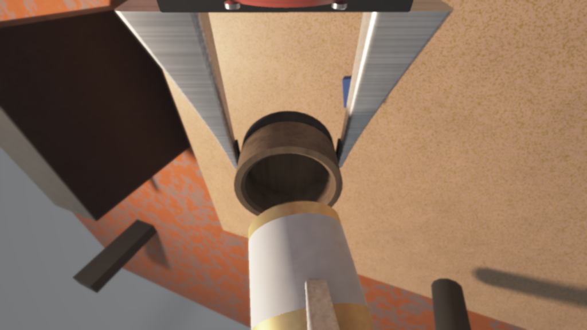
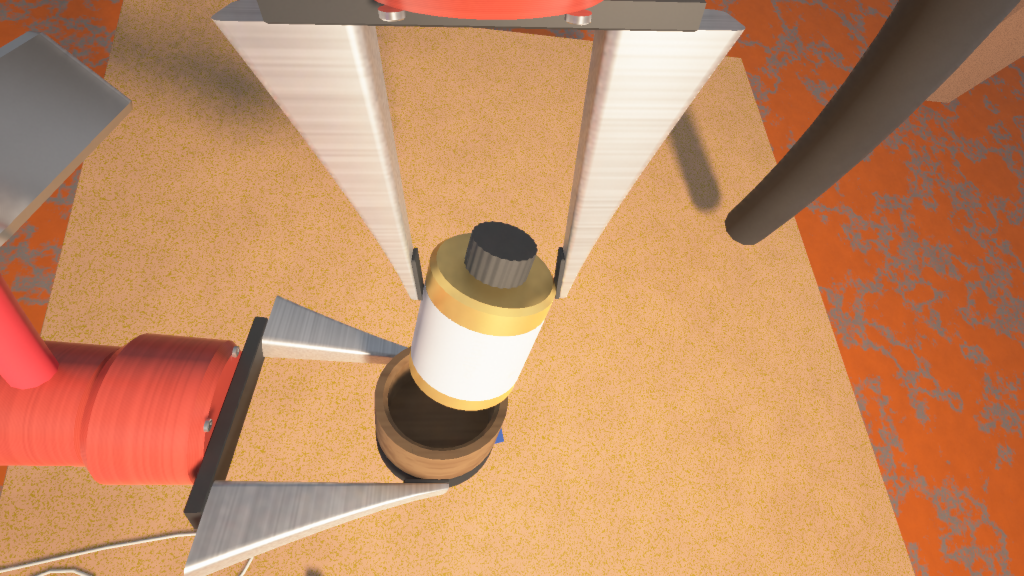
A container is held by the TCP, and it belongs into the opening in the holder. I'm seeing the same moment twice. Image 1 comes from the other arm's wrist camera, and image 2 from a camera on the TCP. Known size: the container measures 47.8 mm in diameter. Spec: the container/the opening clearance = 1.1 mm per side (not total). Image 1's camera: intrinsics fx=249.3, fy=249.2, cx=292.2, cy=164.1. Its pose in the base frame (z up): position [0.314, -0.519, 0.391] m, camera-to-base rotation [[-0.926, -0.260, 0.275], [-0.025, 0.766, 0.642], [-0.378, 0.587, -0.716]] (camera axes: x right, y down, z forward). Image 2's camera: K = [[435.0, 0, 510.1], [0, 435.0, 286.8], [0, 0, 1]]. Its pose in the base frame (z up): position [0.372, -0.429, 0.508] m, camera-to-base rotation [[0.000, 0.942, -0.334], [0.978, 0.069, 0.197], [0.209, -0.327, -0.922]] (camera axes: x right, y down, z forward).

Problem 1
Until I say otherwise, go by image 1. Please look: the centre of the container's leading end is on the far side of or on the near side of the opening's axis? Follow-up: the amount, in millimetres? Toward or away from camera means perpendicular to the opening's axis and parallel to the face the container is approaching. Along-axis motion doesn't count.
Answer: Far side, 7.0 mm
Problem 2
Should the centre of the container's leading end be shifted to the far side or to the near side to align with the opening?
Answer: Near side
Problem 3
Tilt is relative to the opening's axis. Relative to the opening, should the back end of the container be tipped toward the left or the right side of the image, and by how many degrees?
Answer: Toward the left side, 7 degrees
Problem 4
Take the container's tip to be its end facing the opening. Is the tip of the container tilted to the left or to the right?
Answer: The tip is tilted to the left.
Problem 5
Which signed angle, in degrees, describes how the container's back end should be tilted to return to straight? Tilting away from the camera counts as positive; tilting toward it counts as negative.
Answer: -6°
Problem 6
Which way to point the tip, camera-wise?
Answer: Away from the camera.
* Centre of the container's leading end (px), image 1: [293, 225]
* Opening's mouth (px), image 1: [288, 189]
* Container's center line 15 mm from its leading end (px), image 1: [298, 252]
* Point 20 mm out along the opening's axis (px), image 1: [288, 218]
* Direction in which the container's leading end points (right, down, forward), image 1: [-0.15, -0.71, 0.68]
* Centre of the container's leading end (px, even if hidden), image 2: [463, 366]
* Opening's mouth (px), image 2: [443, 393]
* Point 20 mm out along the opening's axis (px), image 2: [447, 370]
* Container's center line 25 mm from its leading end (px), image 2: [476, 327]
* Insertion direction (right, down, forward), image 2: [-0.20, 0.67, 0.71]
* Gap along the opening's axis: 19.1 mm
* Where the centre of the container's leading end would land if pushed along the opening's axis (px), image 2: [458, 388]
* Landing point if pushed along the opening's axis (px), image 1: [293, 198]
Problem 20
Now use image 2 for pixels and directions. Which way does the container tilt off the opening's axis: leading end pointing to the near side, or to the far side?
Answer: Near side
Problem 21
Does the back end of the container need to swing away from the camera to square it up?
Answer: No
